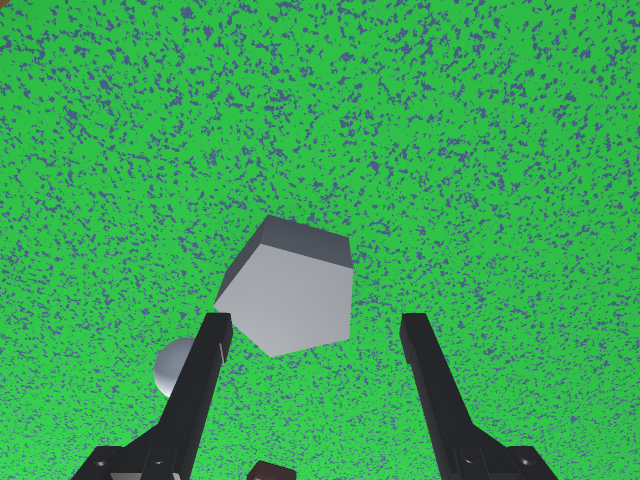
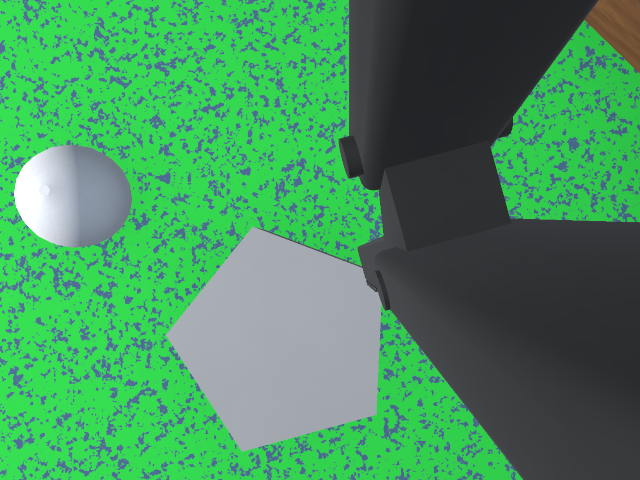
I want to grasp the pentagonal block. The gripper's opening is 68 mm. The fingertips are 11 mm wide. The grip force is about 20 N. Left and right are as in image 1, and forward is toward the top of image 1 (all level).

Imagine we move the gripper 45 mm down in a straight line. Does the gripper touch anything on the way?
No.
